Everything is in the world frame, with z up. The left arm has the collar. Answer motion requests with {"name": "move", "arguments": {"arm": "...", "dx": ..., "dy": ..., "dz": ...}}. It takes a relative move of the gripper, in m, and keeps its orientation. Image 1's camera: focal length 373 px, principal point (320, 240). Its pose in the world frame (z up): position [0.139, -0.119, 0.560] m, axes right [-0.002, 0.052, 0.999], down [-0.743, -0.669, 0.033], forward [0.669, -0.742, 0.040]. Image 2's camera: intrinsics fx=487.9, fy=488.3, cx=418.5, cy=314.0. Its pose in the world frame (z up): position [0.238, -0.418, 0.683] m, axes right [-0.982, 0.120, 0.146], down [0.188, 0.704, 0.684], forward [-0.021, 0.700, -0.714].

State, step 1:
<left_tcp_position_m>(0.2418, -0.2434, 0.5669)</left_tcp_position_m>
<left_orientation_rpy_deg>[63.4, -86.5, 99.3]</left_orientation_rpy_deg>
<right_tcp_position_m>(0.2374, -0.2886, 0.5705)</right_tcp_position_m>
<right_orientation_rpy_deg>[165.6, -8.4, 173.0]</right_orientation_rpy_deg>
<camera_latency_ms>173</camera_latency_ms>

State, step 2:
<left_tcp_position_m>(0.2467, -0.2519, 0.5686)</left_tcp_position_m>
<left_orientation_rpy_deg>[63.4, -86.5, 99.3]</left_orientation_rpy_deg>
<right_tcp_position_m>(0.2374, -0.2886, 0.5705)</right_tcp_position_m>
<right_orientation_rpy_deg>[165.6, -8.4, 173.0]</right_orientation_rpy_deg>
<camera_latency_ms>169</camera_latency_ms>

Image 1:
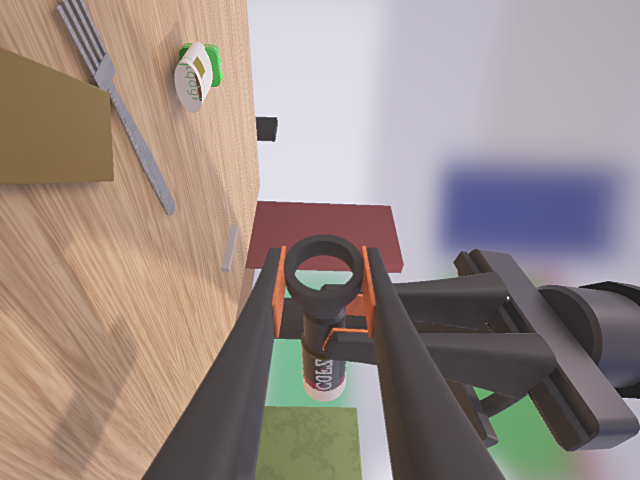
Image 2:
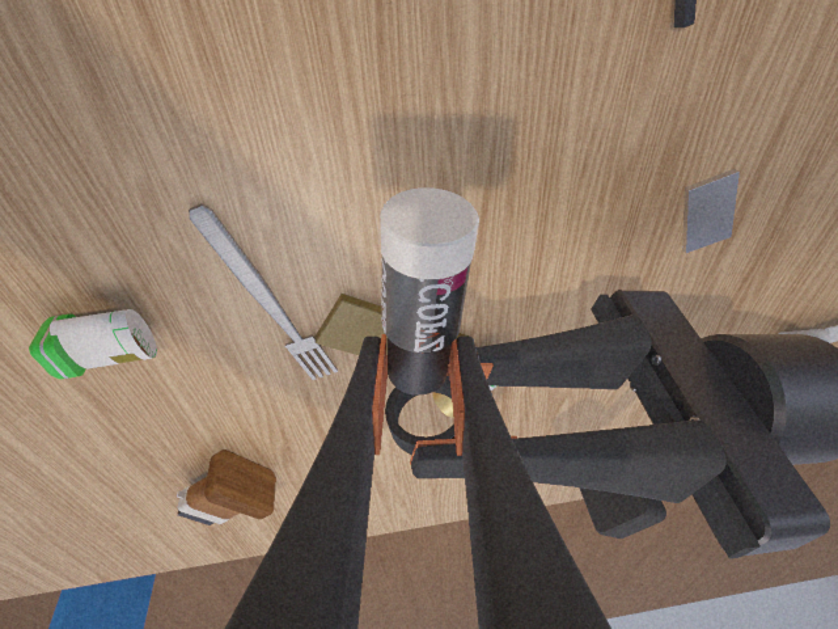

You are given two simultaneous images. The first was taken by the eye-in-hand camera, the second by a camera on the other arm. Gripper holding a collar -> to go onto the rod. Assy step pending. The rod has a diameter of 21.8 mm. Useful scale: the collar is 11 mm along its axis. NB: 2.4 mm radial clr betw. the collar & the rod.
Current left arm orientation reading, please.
[63.4, -86.5, 99.3]

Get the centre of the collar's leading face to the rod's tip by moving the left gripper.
{"name": "move", "arguments": {"arm": "left", "dx": 0.0013, "dy": -0.0243, "dz": 0.0018}}

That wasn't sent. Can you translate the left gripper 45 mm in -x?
{"name": "move", "arguments": {"arm": "left", "dx": -0.0450, "dy": 0.0000, "dz": 0.0000}}
